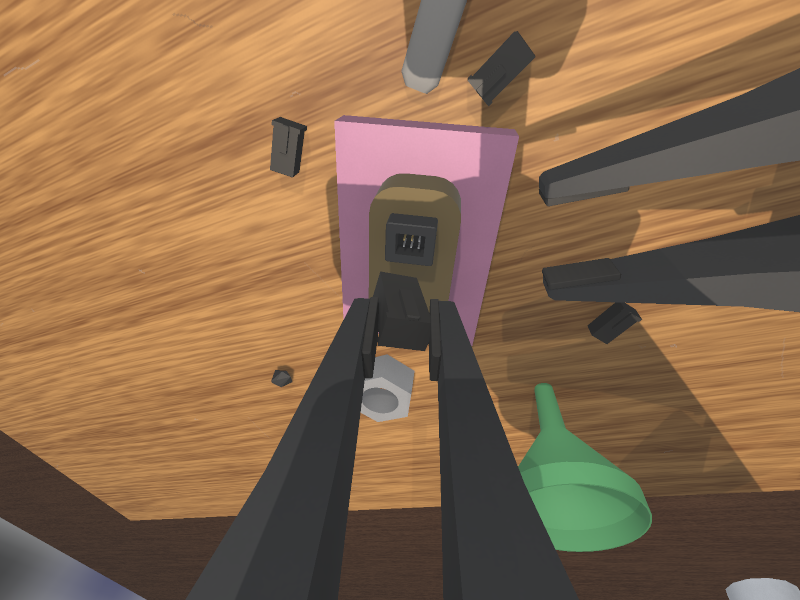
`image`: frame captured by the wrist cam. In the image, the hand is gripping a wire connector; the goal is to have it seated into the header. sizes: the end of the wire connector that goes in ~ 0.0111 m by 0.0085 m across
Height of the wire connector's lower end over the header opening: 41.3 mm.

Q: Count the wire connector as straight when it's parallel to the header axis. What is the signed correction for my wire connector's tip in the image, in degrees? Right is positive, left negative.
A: 16°
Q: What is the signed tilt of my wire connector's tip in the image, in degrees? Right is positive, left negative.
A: -16°
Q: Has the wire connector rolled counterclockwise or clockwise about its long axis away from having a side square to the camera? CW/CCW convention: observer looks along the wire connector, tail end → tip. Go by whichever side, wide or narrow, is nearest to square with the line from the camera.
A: Clockwise
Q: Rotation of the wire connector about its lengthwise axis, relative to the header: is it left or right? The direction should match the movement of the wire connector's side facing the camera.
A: Right
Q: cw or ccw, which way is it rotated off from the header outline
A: cw
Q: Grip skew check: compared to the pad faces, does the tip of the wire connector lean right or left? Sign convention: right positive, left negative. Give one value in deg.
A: -11
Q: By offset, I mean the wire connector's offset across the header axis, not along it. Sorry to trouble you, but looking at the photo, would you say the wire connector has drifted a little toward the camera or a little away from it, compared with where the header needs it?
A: toward
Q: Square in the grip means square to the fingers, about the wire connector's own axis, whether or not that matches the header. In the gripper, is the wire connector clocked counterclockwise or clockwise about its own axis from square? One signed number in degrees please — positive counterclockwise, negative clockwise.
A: -16
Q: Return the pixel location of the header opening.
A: (409, 245)
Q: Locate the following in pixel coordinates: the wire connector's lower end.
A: (394, 286)
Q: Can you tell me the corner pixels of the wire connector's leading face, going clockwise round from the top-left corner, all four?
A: (380, 270), (416, 277), (408, 300), (372, 295)
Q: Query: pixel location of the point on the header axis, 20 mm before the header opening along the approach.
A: (403, 270)
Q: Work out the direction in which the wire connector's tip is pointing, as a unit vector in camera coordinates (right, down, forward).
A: [-0.15, -0.57, 0.81]
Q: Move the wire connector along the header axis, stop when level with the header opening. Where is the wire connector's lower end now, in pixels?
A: (410, 228)
